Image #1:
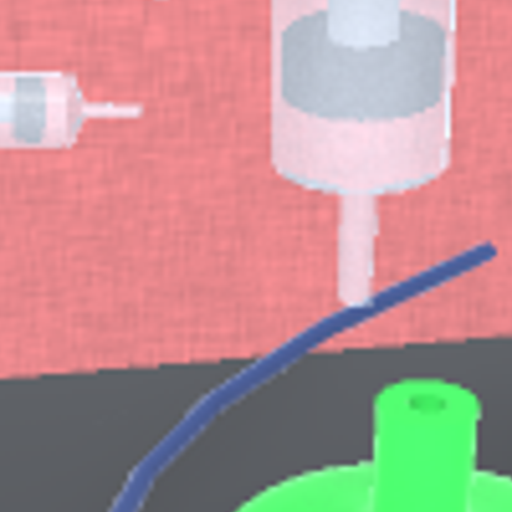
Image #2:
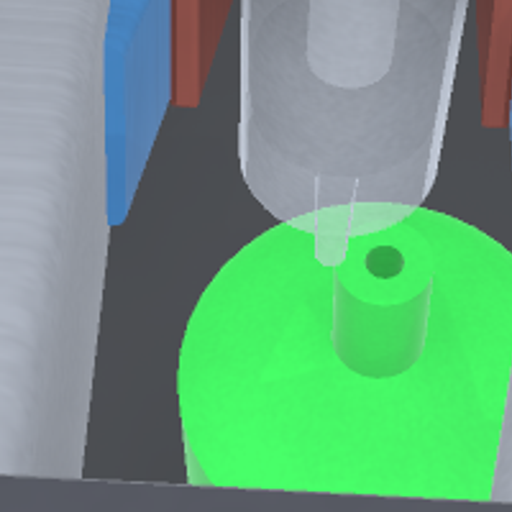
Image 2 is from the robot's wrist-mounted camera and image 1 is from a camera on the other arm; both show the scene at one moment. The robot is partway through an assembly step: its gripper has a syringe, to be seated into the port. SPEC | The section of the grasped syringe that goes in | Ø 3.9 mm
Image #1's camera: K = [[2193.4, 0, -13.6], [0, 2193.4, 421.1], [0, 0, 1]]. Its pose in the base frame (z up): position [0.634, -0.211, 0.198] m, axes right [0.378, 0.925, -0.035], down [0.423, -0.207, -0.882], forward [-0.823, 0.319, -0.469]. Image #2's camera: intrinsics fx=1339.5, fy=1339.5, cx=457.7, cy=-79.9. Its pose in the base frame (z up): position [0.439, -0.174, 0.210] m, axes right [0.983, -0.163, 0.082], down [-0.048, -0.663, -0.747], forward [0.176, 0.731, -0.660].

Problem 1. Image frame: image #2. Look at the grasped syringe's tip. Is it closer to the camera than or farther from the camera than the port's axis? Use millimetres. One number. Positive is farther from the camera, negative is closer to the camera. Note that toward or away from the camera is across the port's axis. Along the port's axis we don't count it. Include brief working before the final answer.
Image #2: lower end at [330, 252], port at [384, 261]
Image #1: lower end at [356, 300], port at [427, 403]
Let g be the gap along the axis, d the offset away from image #2's camera, and s the offset to the right in image #2
s ≈ -5.7 mm
In image #2 it looks 0.5 mm out along the axis: 0.56 g + 0.83 d + 0.03 s = 0.5
In image #1 it looks 10.5 mm out along the axis: 0.89 g + 0.19 d - 0.42 s = 10.5
Solving: g = 10.4 mm, d = -6.2 mm
Final answer: -6.2
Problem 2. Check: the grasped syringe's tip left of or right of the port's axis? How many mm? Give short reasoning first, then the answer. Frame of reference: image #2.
Lower end at [330, 252], port at [384, 261]
Gap along the axis ≈ 10.6 mm
Pushed straight in, it lands at [328, 312]
Its miss has a component of 53.5 px left
Scale that way ≈ 9.42 px/mm
Offset = 53.5 / 9.42 = 5.7 mm
Final answer: Left, 5.7 mm
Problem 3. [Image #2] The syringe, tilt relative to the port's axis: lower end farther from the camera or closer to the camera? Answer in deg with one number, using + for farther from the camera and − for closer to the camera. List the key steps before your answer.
If it were straight, the syringe would be seen about 34° from end-on
It's seen about 32° from end-on
Its rear end leans 34 - 32 = 2° closer to the camera, so its lower end points farther from the camera
Final answer: 2
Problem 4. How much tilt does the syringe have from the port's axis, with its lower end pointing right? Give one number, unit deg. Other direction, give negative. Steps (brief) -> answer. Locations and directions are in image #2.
Lower end at [330, 252]
30 mm back along its center line: [349, 56]
If it were straight, that would be at [336, 45]
The difference has a component of 13.3 px right
At about 11.91 px/mm, that's 13.3 / 11.91 = 1.1 mm
Its rear end leans asin(1.1 / 30) = 2° that way, so its lower end points left
Final answer: -2
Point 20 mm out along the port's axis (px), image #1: [438, 232]
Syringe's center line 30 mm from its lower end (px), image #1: [363, 36]
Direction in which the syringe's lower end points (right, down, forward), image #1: [0.06, 0.86, 0.51]
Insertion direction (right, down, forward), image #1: [0.04, 0.88, 0.47]
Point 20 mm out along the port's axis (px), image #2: [393, 144]
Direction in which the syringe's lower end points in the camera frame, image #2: [-0.12, 0.72, 0.68]
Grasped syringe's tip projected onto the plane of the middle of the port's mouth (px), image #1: [352, 388]
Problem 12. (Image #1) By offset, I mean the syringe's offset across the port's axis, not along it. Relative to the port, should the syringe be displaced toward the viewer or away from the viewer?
Toward the viewer
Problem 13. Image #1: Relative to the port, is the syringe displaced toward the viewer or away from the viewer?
Away from the viewer
